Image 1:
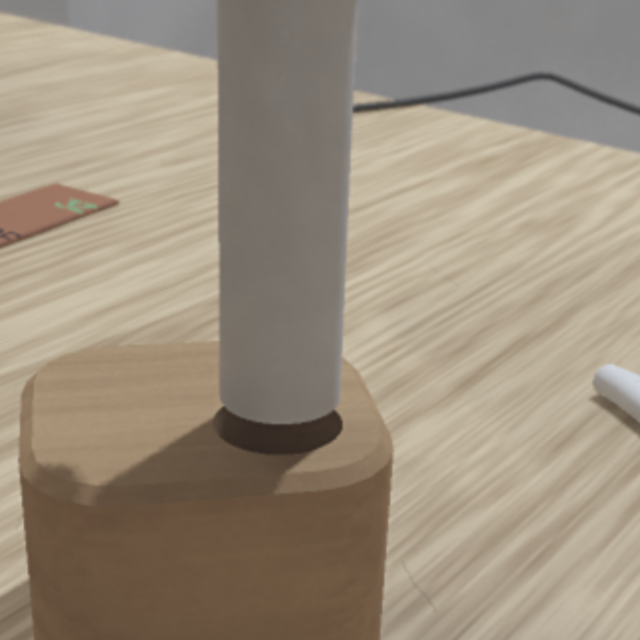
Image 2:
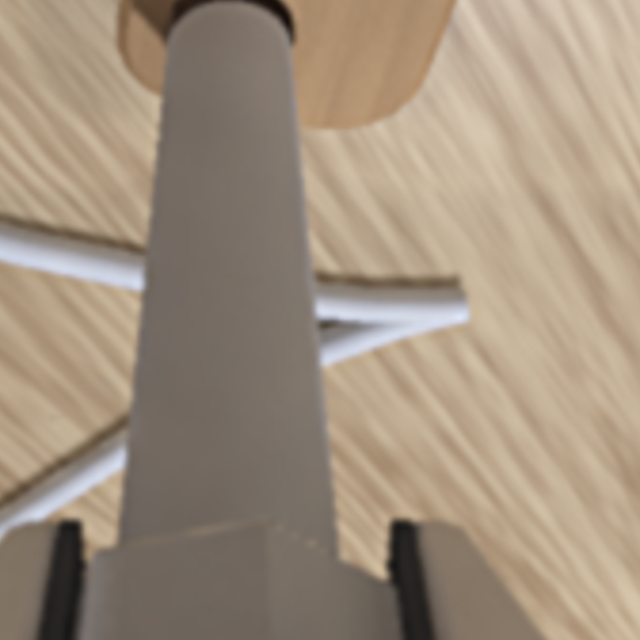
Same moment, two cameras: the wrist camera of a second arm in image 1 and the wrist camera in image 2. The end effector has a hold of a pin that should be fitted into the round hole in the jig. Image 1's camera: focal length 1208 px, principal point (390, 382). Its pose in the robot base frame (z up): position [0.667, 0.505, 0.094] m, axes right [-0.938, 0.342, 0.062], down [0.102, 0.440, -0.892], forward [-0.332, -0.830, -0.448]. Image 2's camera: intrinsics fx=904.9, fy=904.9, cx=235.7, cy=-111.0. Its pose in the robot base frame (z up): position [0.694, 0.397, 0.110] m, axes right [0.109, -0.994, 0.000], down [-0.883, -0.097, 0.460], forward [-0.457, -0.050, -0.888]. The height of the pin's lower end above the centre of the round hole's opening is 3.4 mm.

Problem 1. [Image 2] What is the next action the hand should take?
It's lined up and straight, so guide it straight in.
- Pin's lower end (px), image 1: (280, 395)
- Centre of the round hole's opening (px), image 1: (278, 422)
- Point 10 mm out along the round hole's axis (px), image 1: (280, 340)
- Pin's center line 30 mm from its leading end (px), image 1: (285, 123)
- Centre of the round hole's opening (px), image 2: (229, 33)
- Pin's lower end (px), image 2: (228, 53)
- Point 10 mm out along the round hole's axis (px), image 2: (229, 93)
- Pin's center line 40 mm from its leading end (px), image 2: (228, 428)
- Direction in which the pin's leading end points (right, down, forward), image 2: [-0.01, -0.46, 0.89]
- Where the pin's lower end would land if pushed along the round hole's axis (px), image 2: (229, 33)
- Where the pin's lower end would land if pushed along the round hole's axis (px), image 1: (279, 422)
